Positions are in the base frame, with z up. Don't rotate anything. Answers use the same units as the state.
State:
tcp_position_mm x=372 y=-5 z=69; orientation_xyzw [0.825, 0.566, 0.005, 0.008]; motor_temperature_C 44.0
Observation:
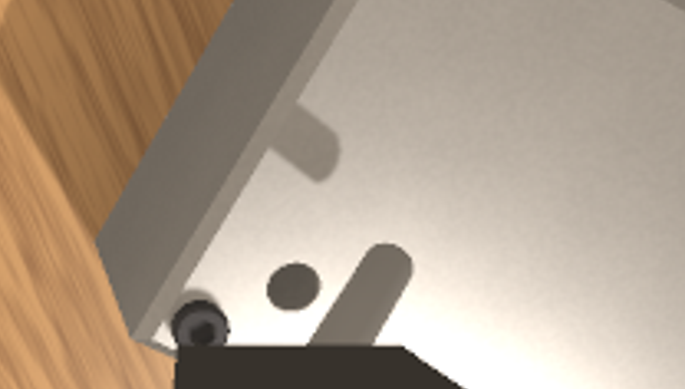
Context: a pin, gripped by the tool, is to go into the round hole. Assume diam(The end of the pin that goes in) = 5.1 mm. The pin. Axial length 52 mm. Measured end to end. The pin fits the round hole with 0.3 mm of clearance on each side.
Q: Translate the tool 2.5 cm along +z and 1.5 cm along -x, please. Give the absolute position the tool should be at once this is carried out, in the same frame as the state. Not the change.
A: x=357 y=-5 z=94
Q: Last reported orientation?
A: [0.825, 0.566, 0.005, 0.008]
